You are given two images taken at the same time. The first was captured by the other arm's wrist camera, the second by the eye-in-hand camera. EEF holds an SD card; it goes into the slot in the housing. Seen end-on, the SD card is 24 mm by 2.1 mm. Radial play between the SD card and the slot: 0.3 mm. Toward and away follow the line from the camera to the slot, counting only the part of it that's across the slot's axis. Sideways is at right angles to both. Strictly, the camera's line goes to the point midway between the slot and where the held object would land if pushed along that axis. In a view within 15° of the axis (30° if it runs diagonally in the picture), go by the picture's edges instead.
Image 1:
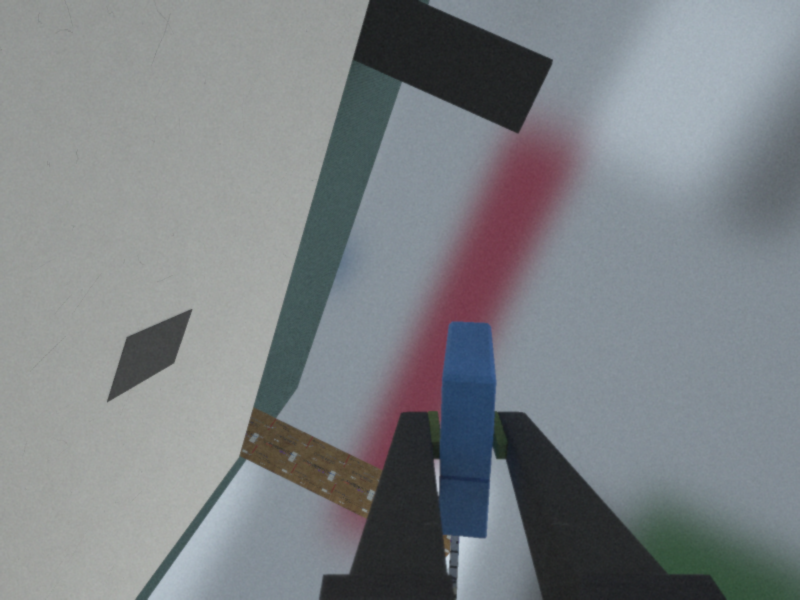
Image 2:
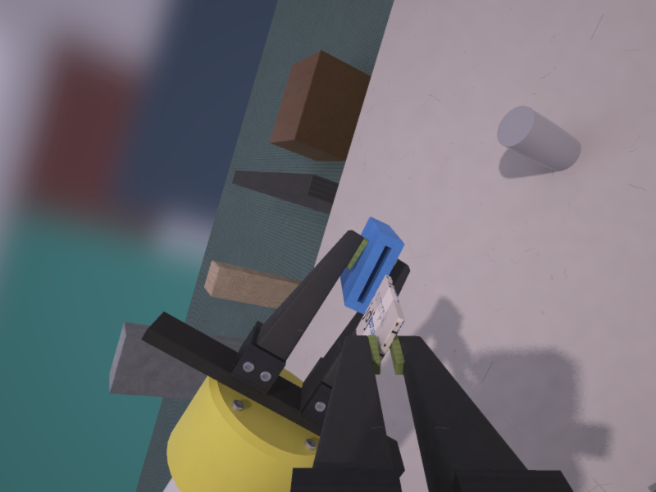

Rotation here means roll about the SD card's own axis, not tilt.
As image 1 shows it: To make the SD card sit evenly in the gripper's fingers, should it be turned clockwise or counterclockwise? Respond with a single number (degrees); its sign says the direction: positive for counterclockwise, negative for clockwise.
-25
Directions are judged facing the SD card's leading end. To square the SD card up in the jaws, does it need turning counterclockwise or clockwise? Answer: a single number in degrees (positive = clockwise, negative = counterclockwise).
25
